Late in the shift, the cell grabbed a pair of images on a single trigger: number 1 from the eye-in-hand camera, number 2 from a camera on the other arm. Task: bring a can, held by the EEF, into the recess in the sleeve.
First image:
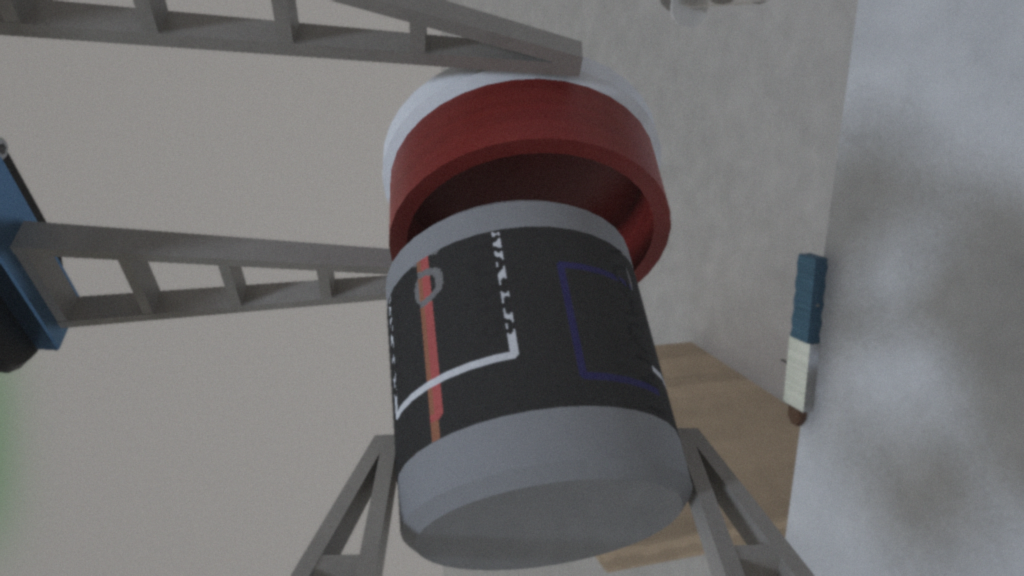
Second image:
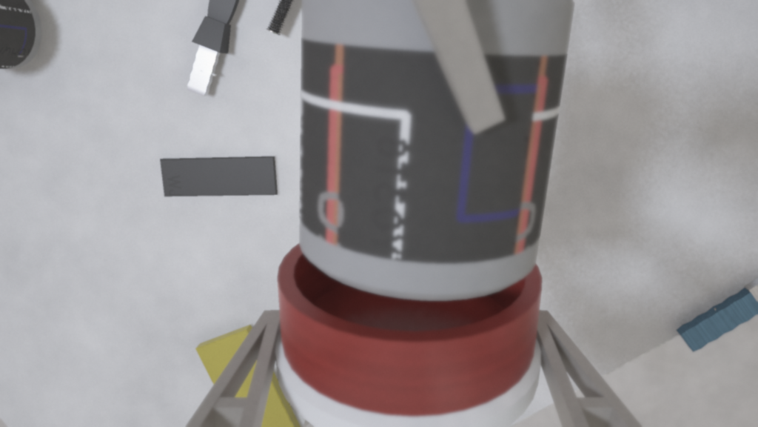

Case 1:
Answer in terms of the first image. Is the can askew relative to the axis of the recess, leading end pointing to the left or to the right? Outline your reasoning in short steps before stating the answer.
Leading end at (507, 272)
30 mm back along its center line: (531, 418)
If it were straight, that would be at (521, 415)
The difference has a component of 9.8 px to the right
At about 6.05 px/mm, that's 9.8 / 6.05 = 1.6 mm
Its rear end leans asin(1.6 / 30) = 3° that way, so its leading end points to the left
Answer: left
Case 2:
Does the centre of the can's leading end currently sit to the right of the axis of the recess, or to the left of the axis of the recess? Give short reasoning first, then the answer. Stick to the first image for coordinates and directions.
Leading end at (507, 272), recess at (530, 244)
Gap along the axis ≈ 5.8 mm
Pushed straight in, it lands at (505, 248)
Its miss has a component of 25.9 px to the left
Scale that way ≈ 5.23 px/mm
Offset = 25.9 / 5.23 = 5.0 mm
Answer: left
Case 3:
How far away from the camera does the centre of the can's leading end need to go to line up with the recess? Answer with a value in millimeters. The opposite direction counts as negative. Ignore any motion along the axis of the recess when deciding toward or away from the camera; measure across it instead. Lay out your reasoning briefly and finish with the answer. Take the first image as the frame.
The first image: leading end at (507, 272), recess at (530, 244)
The second image: leading end at (416, 251), recess at (408, 266)
Let g be the gap along the axis, d the offset away from the first image's camera, and s the offset to the right in the first image
s ≈ -5.0 mm
In the first image it looks 4.6 mm out along the axis: 0.76 g + 0.64 d + 0.01 s = 4.6
In the second image it looks 1.4 mm across the axis (right is positive): 0.98 d - 0.22 s = 1.4
Solving: g = 5.9 mm, d = 0.3 mm
Answer: -0.3
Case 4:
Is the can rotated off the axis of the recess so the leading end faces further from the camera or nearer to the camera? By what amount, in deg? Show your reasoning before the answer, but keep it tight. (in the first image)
Leading end at (507, 272)
30 mm back along its center line: (531, 418)
If it were straight, that would be at (521, 415)
The difference has a component of 5.4 px further from the camera
At about 2.88 px/mm, that's 5.4 / 2.88 = 1.9 mm
Its rear end leans asin(1.9 / 30) = 4° that way, so its leading end points nearer to the camera
Answer: nearer, 4 degrees
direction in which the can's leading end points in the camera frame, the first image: [-0.14, -0.82, 0.55]
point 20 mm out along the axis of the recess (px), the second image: (410, 174)
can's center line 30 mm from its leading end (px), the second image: (428, 96)
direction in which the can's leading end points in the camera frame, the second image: [-0.05, 0.95, 0.32]
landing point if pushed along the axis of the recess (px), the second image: (415, 278)
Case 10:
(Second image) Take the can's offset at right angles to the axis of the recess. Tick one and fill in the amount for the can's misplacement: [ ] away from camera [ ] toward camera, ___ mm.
Toward camera, 4.8 mm
